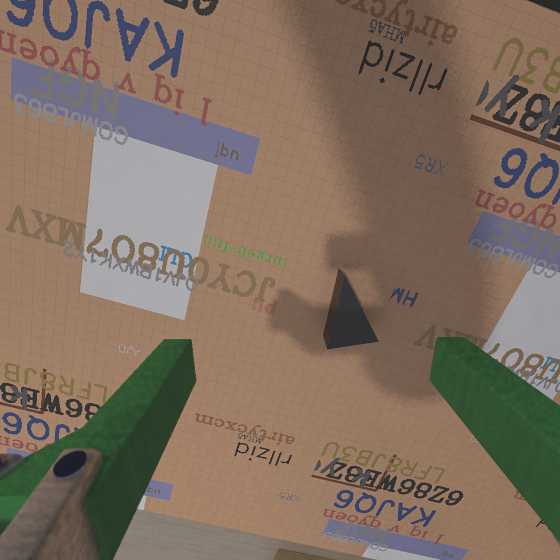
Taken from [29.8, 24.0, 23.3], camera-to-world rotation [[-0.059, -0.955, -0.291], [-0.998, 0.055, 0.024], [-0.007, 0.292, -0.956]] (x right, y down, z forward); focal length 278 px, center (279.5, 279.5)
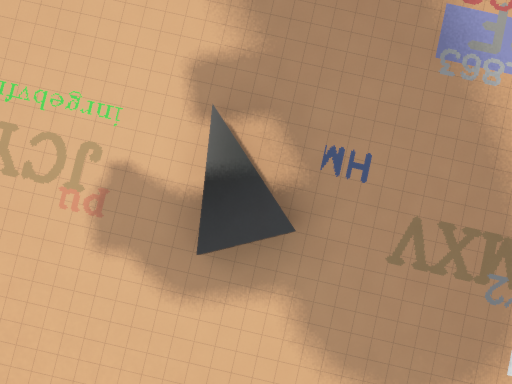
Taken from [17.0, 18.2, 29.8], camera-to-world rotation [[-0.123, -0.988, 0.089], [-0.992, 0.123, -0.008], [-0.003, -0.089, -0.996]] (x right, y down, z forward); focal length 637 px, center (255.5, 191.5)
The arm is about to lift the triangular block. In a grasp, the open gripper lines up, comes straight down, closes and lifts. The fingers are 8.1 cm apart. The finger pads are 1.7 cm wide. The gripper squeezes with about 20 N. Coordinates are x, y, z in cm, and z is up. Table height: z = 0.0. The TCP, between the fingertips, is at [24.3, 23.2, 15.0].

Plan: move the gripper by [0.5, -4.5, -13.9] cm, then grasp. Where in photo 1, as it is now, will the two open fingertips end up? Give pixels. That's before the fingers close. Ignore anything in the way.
[299, 255] and [400, 254]

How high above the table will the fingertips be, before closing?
1.2 cm

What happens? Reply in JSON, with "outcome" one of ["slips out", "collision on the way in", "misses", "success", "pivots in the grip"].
{"outcome": "misses"}

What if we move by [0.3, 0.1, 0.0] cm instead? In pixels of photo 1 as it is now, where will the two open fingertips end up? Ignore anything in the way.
[188, 352] and [429, 351]

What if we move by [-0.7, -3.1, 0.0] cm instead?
[285, 375] and [520, 374]

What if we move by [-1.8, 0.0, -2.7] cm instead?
[218, 361] and [397, 360]

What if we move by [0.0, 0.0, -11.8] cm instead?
[241, 270] and [350, 269]

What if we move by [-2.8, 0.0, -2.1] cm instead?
[217, 389] and [401, 388]

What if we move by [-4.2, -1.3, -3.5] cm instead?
[252, 392] and [413, 391]

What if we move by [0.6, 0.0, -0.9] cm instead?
[199, 333] and [421, 331]
